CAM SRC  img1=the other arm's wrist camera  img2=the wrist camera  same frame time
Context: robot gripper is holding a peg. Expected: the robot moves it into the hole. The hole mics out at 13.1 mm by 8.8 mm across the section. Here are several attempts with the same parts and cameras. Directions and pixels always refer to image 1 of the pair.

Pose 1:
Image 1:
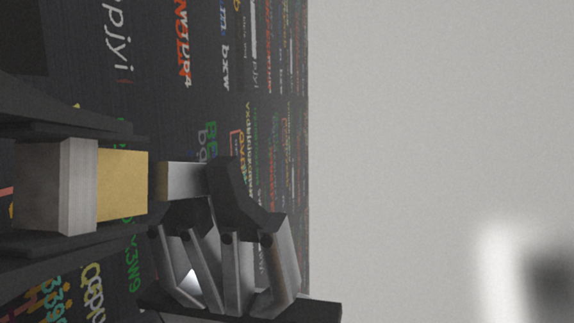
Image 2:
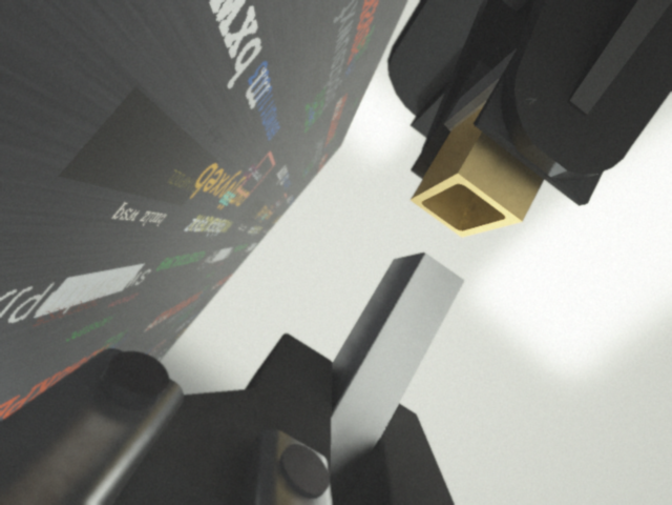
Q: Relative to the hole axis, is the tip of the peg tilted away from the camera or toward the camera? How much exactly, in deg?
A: 0°
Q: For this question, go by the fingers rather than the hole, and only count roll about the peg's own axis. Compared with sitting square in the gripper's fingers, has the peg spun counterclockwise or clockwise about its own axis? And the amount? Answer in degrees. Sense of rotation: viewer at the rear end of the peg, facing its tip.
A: 0°
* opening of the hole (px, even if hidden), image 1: [129, 182]

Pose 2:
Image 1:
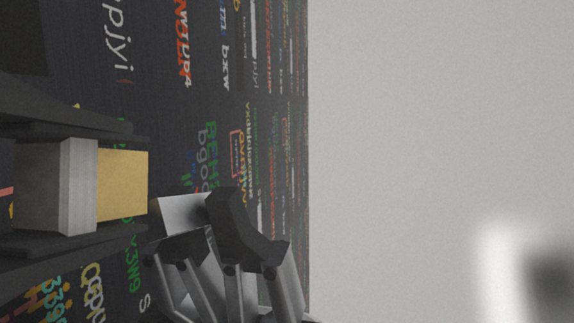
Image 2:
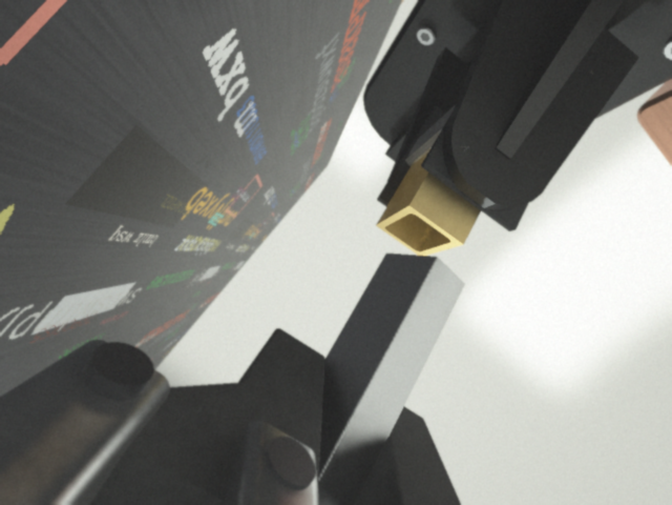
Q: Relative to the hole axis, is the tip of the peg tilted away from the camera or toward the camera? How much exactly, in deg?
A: 0°
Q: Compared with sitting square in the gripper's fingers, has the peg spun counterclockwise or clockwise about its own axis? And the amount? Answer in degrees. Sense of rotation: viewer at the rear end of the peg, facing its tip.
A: clockwise, 19°
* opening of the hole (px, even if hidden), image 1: [129, 182]

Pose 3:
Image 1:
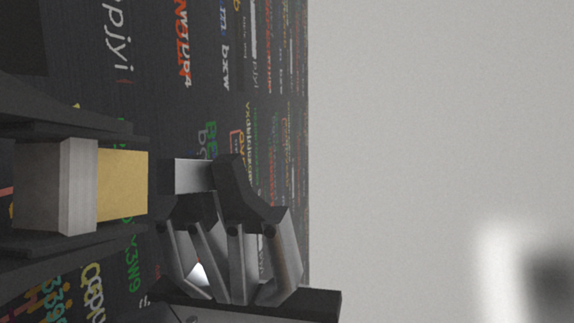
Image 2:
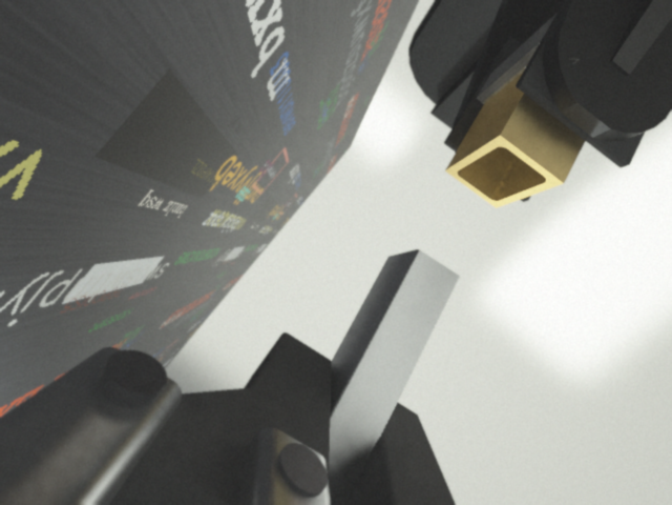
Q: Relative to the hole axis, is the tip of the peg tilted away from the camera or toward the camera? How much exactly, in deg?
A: away, 2°
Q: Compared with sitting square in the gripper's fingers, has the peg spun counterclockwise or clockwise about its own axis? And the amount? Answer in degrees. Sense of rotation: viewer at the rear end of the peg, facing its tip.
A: 0°
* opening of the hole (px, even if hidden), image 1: [129, 182]

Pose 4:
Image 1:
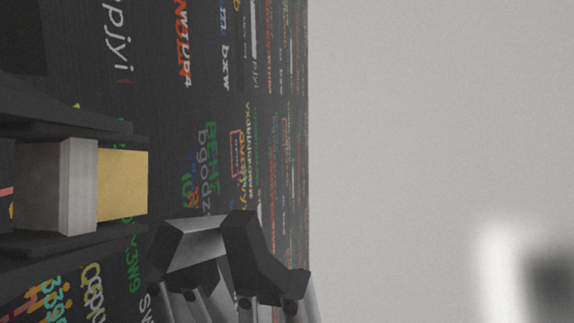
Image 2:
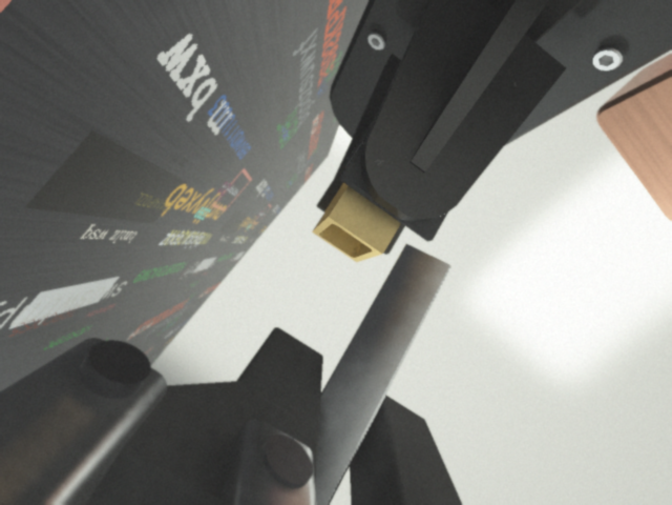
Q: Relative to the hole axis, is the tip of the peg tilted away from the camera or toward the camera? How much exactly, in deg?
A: toward, 2°
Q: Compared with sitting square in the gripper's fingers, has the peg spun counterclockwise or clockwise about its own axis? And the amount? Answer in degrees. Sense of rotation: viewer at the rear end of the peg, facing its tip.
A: counterclockwise, 23°
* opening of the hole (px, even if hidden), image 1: [129, 182]
